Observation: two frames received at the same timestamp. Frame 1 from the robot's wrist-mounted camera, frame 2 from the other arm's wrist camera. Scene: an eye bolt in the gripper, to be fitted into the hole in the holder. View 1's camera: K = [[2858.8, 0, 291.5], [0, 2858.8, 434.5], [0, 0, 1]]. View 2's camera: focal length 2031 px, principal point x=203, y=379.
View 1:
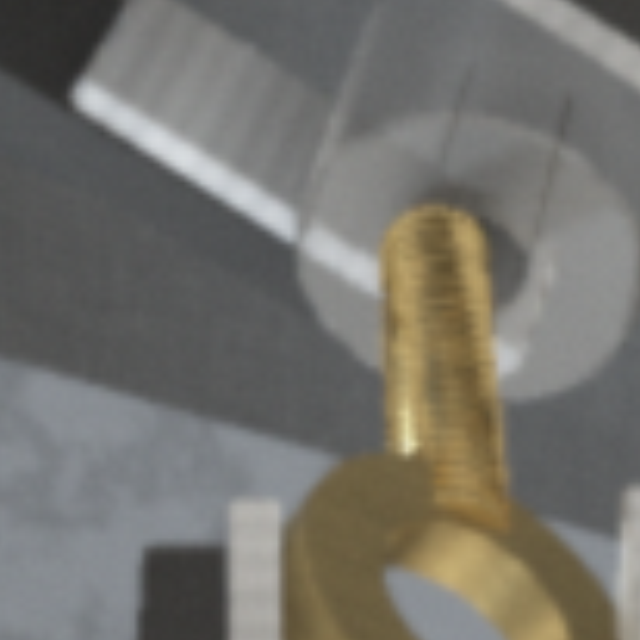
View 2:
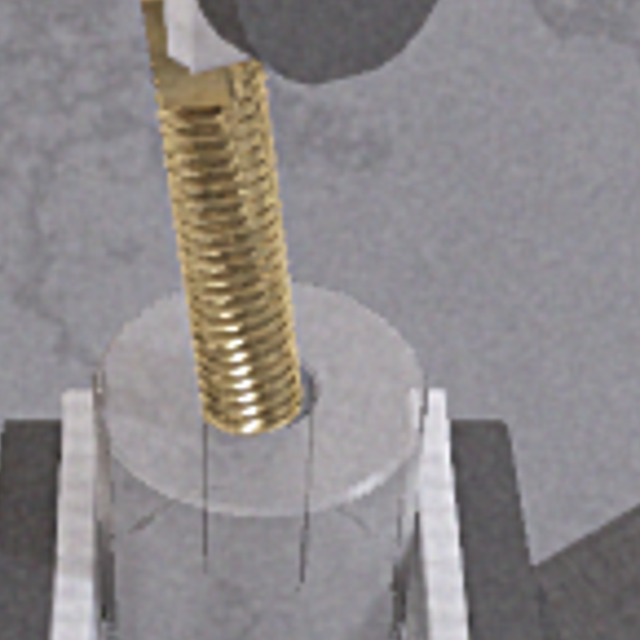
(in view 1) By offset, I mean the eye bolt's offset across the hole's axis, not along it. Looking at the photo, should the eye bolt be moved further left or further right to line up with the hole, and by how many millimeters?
Further right, 2 mm
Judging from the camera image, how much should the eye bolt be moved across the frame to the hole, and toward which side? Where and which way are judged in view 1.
2 mm toward the right
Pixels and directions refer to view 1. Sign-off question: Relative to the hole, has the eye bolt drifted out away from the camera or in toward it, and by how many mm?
In toward the camera, 1 mm
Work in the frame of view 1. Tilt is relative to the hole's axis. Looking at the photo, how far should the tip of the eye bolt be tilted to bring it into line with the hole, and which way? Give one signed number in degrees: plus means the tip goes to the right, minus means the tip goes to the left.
11.9°
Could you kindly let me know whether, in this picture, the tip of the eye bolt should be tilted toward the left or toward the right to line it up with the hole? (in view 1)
The tip should be tilted toward the right.
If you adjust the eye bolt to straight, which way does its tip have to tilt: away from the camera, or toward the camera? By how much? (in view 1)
Toward the camera, 3.6 degrees
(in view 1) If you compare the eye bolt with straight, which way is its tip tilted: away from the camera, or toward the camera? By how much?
Away from the camera, 3.6 degrees
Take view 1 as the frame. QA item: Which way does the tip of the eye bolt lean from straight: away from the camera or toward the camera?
The tip leans 3.6° away from the camera.
